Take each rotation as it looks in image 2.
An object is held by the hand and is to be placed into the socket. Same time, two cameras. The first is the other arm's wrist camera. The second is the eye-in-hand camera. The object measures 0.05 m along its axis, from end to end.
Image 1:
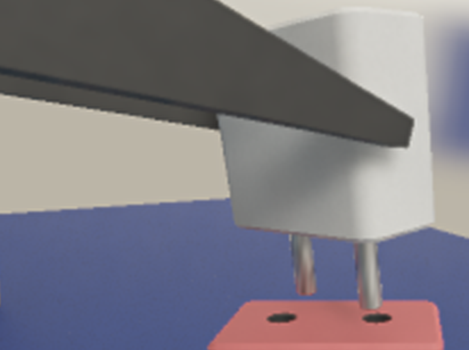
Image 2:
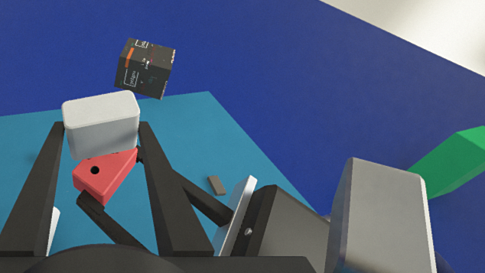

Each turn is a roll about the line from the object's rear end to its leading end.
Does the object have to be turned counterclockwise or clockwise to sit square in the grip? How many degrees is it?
clockwise, 12°
